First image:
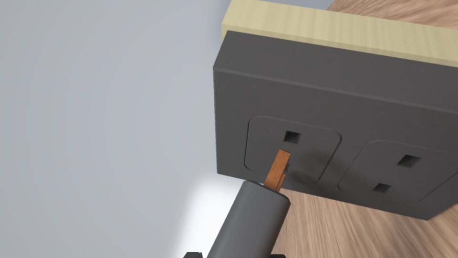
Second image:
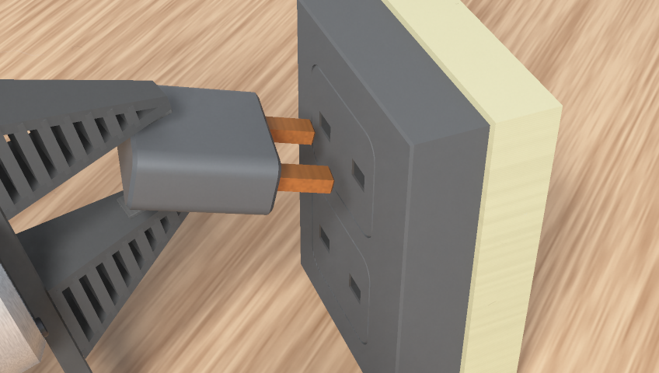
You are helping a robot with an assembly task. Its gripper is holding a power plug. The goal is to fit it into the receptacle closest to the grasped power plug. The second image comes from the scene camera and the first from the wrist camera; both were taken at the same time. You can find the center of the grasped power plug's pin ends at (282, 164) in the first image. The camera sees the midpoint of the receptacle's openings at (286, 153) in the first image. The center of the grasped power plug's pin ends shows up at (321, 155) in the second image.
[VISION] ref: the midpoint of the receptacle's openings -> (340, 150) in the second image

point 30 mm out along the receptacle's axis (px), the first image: (276, 228)
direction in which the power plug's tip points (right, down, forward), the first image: [0.45, -0.81, 0.39]
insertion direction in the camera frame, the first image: [0.23, -0.78, 0.58]
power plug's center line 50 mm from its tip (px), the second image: (126, 143)
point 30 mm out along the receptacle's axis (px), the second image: (231, 178)
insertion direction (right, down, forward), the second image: [0.92, -0.24, 0.30]
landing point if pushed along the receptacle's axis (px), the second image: (342, 149)
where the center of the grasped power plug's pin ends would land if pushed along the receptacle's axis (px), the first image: (284, 151)
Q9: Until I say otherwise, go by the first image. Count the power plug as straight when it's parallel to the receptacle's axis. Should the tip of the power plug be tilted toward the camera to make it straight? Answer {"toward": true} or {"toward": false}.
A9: {"toward": false}
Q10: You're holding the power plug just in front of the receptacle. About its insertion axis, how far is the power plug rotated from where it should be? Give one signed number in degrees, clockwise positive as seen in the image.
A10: -2.5°
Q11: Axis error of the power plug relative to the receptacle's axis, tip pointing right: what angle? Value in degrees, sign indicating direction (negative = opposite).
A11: +14.1
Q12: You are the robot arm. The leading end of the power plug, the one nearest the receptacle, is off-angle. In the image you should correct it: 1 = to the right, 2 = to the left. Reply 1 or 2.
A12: 2
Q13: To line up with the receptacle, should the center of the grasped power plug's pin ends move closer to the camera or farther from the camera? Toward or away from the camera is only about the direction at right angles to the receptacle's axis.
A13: farther
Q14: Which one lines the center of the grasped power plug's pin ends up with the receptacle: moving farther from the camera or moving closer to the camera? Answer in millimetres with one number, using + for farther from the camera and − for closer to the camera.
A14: +1.2
